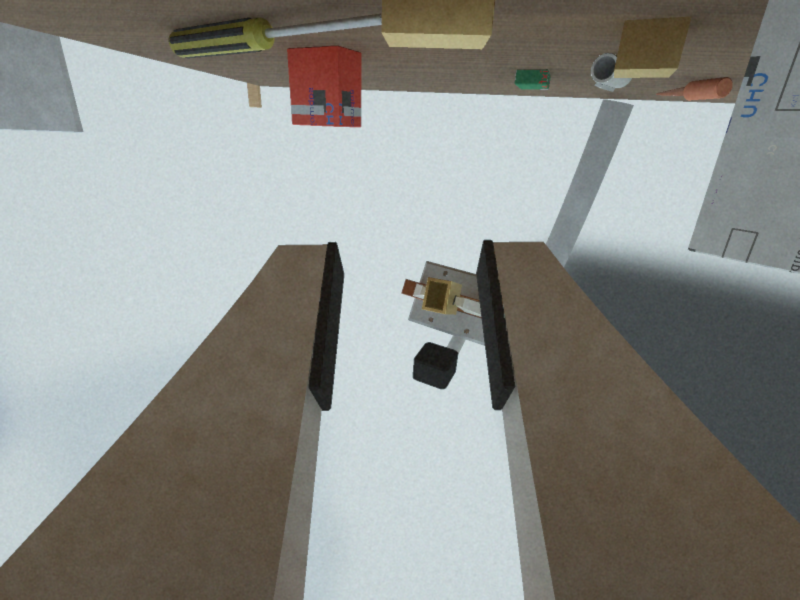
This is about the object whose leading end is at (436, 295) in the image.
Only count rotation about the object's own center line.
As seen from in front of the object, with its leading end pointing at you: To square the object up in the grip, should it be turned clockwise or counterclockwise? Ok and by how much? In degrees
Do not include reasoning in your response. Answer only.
Clockwise, 5.2 deg
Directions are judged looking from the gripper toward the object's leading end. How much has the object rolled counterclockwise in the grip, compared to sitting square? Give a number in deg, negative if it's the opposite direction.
-5.2
